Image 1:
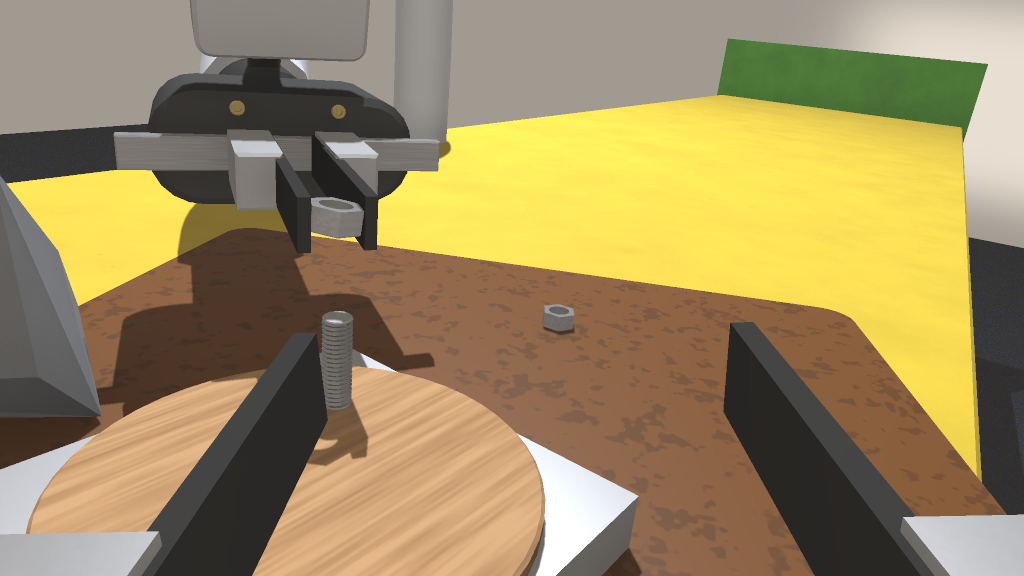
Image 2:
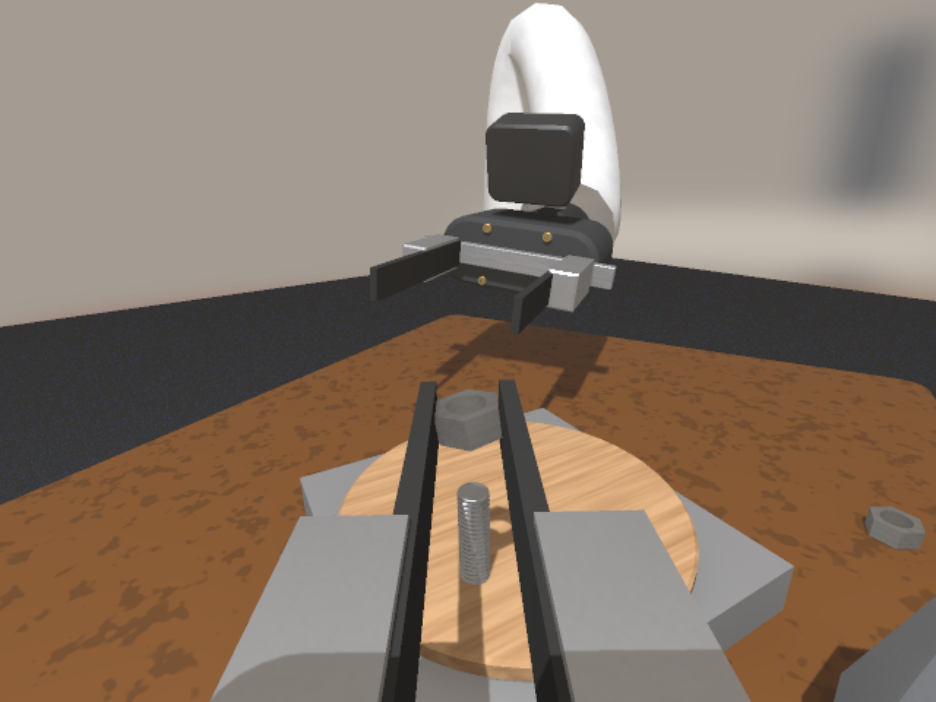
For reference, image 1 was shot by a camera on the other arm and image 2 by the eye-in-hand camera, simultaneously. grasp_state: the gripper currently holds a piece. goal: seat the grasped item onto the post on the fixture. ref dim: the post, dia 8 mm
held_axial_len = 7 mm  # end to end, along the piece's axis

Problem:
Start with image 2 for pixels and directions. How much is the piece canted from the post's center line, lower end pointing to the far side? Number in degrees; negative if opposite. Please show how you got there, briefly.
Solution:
Lower end at [471, 433]
10 mm back along its center line: [463, 390]
If it were straight, that would be at [470, 389]
The difference has a component of 0.1 px to the far side
At about 2.06 px/mm, that's 0.1 / 2.06 = 0.0 mm
Its back end leans asin(0.0 / 10) = 0° that way
Answer: 0
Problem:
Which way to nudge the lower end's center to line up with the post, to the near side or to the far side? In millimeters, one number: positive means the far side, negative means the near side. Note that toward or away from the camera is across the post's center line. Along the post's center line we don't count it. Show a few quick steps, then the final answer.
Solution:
Image 2: lower end at [471, 433], post at [473, 490]
Image 1: lower end at [332, 230], post at [337, 316]
Let g be the gap along the axis, d the offset away from image 2's camera, and s the offset to the right in image 2
s ≈ -0.2 mm
In image 2 it looks 11.5 mm out along the axis: 0.81 g + 0.59 d = 11.5
In image 1 it looks 22.2 mm out along the axis: 0.91 g - 0.4 d - 0.08 s = 22.2
Solving: g = 20.5 mm, d = -8.7 mm
Answer: 8.7
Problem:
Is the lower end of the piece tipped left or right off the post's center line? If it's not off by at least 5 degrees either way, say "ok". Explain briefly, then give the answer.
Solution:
Lower end at [471, 433]
10 mm back along its center line: [463, 390]
If it were straight, that would be at [470, 389]
The difference has a component of 6.0 px left
At about 4.94 px/mm, that's 6.0 / 4.94 = 1.2 mm
Its back end leans asin(1.2 / 10) = 7° that way, so its lower end points right
Answer: right
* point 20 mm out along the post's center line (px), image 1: [338, 242]
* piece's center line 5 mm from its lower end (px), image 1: [335, 211]
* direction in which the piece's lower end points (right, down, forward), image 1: [-0.21, 0.93, 0.30]
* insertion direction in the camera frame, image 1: [-0.09, 0.93, 0.35]
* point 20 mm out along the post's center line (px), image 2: [471, 416]
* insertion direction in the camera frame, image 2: [0.03, 0.94, 0.33]
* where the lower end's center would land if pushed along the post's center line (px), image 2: [473, 514]
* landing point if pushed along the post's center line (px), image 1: [332, 303]
